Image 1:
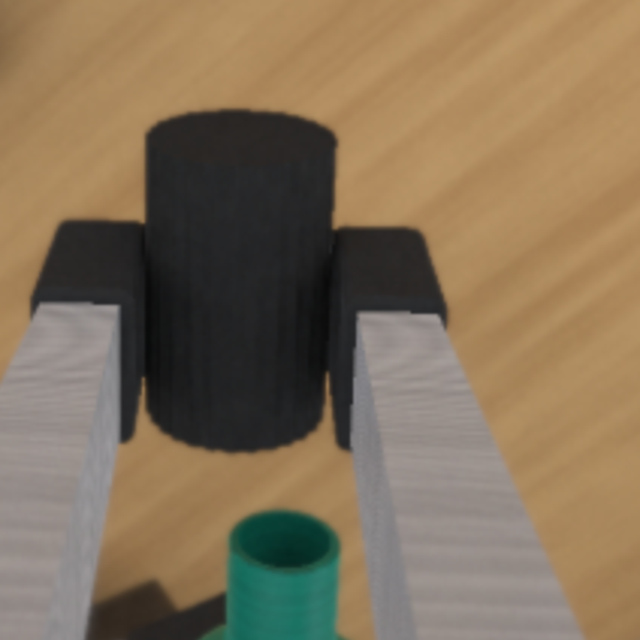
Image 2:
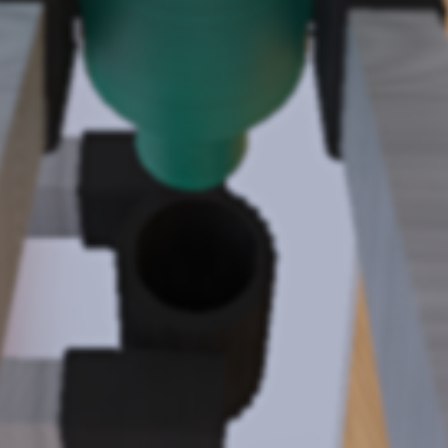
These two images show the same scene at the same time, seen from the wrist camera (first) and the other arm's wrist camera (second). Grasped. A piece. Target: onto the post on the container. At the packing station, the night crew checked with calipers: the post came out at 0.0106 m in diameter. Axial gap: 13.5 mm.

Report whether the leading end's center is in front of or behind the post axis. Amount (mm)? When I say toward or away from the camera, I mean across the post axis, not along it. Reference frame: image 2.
in front, 5 mm

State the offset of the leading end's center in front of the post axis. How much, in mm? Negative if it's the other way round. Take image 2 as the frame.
5

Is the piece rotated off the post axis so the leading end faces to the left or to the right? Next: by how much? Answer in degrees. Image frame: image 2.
0°

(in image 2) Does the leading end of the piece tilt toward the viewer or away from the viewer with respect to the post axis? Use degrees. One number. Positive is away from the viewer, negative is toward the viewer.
0

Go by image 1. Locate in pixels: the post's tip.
(284, 539)

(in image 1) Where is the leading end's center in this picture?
(234, 406)

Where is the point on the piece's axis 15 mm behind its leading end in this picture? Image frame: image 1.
(238, 254)

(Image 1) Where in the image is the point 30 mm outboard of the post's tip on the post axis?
(295, 241)

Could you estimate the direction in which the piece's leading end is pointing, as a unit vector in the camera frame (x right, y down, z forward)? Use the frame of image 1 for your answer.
[-0.01, 0.95, 0.32]

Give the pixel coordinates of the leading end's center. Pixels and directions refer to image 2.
(195, 254)

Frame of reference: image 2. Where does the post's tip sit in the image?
(192, 140)

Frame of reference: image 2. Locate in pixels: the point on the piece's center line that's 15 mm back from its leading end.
(194, 319)

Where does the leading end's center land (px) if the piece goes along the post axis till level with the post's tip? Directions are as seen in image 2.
(197, 186)

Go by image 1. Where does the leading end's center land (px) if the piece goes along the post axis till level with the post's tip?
(231, 534)

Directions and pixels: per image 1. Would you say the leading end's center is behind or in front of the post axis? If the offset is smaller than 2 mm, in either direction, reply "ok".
ok

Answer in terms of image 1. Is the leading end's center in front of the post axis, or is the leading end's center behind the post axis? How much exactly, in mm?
0 mm
